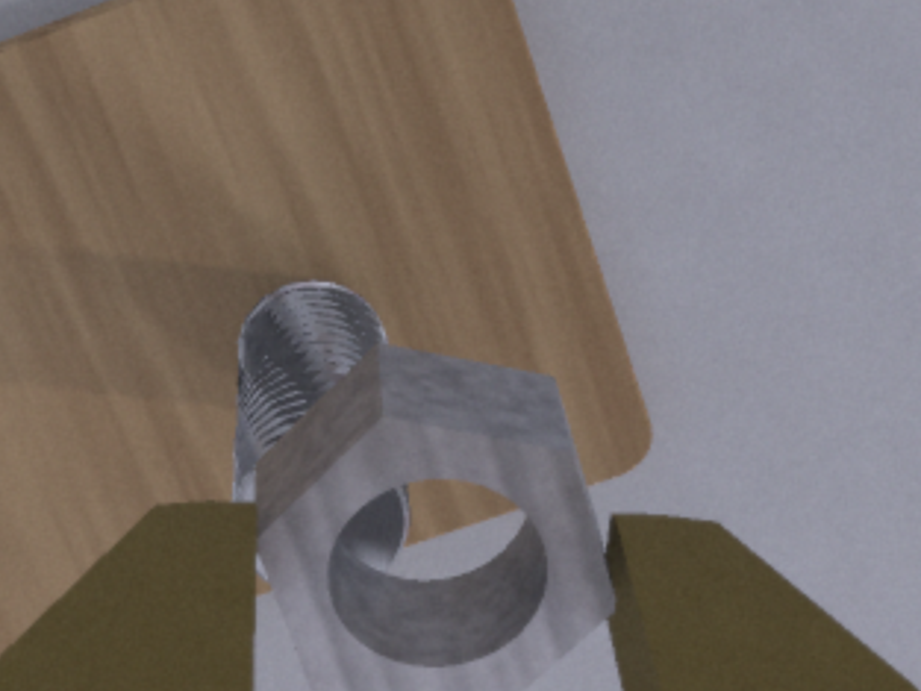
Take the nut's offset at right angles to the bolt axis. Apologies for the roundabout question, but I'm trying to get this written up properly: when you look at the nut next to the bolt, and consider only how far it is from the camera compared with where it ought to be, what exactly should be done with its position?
Move it farther from the camera
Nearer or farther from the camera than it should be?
nearer
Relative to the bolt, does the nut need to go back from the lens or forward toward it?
Back from the lens, 3.1 mm.
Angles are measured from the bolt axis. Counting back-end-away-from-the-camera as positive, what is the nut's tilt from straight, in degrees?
4 degrees
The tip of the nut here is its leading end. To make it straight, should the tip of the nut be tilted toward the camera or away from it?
The tip should be tilted 4° away from the camera.
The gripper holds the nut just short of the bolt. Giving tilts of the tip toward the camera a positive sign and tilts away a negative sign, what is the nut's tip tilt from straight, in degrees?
+4°
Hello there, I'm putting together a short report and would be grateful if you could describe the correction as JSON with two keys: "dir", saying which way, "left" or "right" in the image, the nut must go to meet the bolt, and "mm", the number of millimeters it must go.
{"dir": "left", "mm": 5.8}
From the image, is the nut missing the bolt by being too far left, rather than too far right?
No
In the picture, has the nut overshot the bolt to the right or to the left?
It has overshot to the right.
